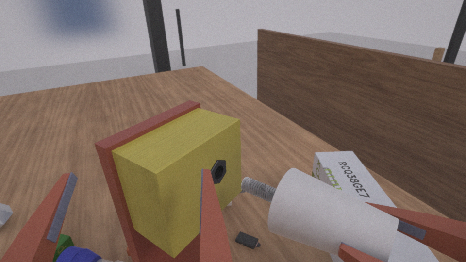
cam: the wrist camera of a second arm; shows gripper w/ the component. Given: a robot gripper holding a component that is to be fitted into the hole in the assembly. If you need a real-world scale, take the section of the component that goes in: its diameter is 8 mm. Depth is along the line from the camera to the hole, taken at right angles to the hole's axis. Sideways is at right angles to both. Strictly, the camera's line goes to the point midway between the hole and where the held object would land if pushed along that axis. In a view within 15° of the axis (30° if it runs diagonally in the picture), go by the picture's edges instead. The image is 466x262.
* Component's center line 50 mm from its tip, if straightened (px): (338, 223)
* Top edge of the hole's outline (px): (221, 165)
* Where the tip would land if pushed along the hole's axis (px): (219, 172)
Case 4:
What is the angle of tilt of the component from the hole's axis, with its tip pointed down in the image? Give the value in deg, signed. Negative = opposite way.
0
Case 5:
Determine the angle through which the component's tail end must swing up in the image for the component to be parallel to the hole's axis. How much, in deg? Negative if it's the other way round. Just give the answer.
0
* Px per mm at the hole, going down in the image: 1.7
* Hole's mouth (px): (219, 172)
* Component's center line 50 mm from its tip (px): (338, 222)
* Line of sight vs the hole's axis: 58 degrees
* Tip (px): (244, 183)
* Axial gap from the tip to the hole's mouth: 1.78 cm
